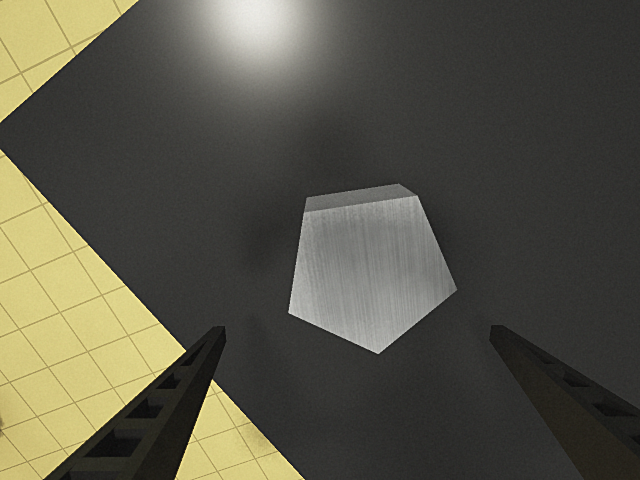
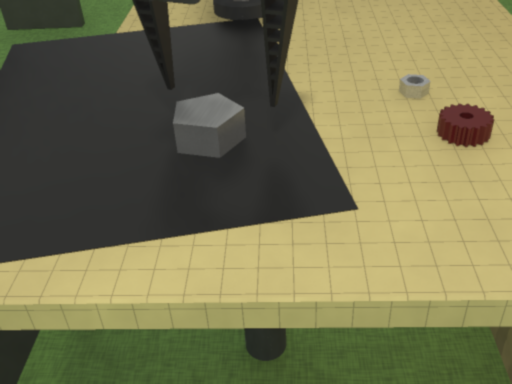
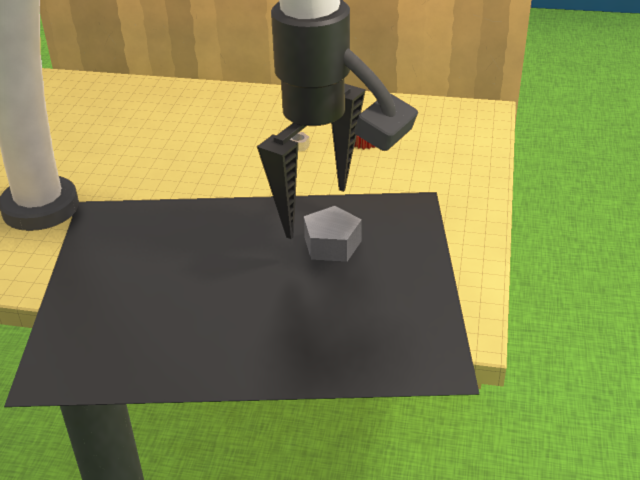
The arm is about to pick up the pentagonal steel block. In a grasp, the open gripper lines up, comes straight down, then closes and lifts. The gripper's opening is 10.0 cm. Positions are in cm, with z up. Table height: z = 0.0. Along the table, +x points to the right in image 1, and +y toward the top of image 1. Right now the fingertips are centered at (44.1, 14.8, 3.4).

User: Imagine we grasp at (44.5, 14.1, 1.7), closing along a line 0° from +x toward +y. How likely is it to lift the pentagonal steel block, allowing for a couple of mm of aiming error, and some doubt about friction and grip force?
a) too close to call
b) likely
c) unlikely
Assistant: c
